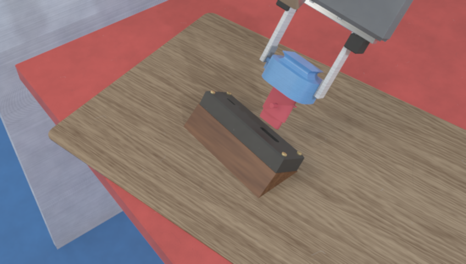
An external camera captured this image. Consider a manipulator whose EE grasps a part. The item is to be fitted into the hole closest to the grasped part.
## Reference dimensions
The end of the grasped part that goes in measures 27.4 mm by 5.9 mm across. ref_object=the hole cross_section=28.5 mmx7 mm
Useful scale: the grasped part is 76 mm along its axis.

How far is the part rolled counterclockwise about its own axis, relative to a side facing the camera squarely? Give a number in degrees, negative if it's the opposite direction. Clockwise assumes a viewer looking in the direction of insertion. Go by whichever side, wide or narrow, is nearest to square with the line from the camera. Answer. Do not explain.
-26
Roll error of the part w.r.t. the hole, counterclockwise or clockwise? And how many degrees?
counterclockwise, 5°
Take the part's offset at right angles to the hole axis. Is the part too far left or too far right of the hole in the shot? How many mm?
Left, 7 mm
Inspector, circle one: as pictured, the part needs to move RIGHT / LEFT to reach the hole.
Right
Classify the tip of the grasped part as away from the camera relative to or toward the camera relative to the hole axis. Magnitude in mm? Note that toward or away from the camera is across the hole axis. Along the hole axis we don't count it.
Unclear from this view: probably between 2 mm toward and 11 mm away. A closer look or another angle would help.
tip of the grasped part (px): (268, 122)
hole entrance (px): (269, 134)
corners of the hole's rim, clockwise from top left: (258, 127), (262, 127), (280, 142), (276, 142)
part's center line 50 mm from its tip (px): (291, 82)
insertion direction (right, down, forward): [-0.44, 0.82, 0.37]
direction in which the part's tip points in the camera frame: [-0.44, 0.82, 0.37]
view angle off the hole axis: 70°
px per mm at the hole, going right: 0.9
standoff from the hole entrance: 11 mm
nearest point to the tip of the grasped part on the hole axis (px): (274, 126)
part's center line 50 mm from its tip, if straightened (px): (291, 82)
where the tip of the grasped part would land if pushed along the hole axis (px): (264, 130)
